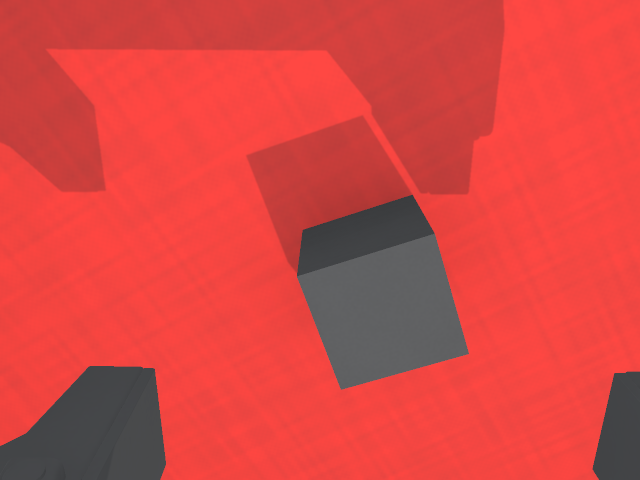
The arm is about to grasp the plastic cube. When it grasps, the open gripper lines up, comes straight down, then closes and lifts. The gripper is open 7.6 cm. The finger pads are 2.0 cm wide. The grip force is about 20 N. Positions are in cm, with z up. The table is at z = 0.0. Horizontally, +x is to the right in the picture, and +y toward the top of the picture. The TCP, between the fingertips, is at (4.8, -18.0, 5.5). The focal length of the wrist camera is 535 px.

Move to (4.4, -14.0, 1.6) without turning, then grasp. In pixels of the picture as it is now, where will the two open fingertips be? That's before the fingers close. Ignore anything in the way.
(174, 147) and (529, 149)

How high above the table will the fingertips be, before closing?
1.6 cm

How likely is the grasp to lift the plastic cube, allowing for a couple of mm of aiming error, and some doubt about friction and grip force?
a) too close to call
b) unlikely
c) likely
b

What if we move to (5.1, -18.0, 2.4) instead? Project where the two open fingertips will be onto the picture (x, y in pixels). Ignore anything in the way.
(213, 329) and (550, 332)

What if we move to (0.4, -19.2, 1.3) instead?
(42, 348) and (341, 351)

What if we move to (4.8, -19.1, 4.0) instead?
(187, 415) and (557, 419)

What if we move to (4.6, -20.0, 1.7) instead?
(206, 383) and (508, 386)
